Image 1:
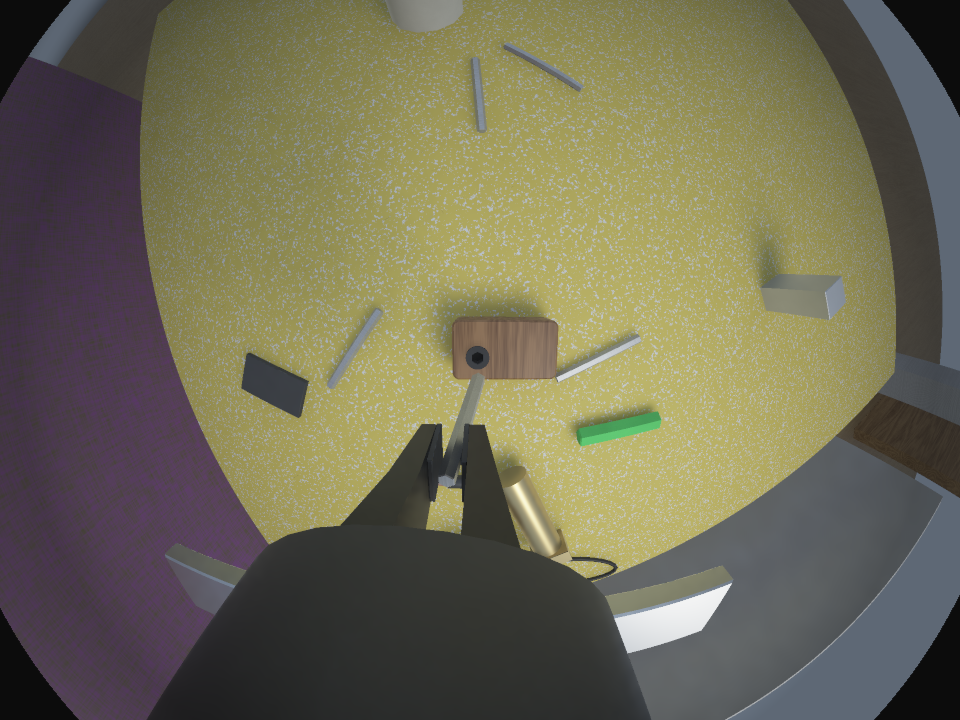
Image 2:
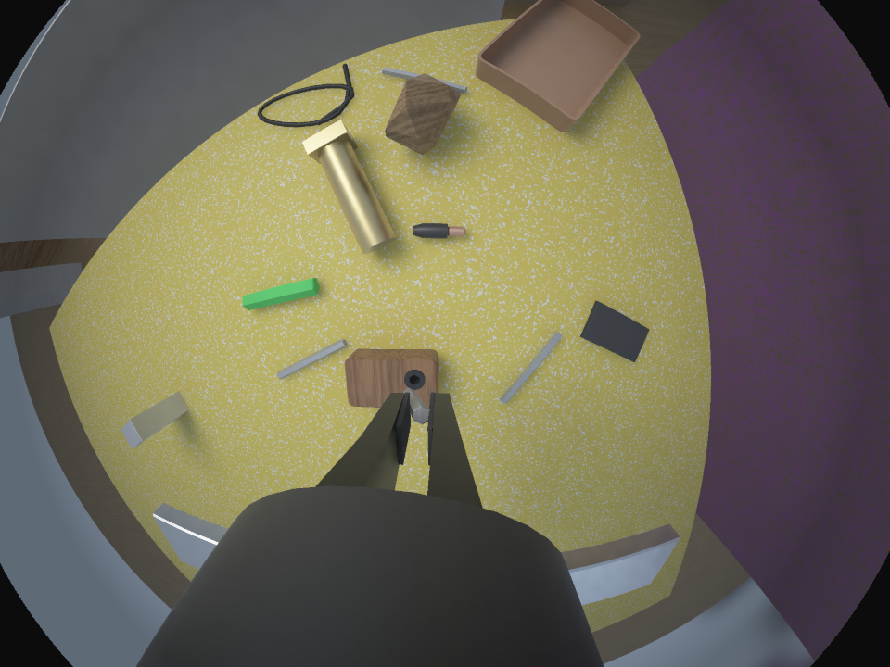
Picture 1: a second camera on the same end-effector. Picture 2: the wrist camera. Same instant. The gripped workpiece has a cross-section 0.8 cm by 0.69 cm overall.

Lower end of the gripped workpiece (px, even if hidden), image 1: [478, 378]
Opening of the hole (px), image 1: [477, 358]
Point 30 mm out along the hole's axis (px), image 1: [477, 368]
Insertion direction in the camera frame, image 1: [0.00, -0.19, 0.98]
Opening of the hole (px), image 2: [414, 380]
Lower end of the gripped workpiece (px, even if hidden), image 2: [409, 393]
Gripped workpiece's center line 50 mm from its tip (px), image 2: [415, 405]
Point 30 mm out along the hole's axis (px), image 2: [410, 396]
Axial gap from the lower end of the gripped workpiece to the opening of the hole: 36.1 mm
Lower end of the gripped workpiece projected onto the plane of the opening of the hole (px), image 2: [413, 374]
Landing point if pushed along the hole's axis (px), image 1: [478, 364]
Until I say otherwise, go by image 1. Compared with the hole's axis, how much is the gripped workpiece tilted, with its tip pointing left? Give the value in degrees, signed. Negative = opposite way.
-10
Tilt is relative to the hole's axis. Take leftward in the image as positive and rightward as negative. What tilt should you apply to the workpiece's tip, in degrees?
10°
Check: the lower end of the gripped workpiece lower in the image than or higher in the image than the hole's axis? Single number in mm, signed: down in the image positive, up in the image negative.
+4.5
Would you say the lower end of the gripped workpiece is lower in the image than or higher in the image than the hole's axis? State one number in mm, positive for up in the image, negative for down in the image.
-4.5
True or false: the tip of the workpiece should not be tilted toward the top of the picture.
True
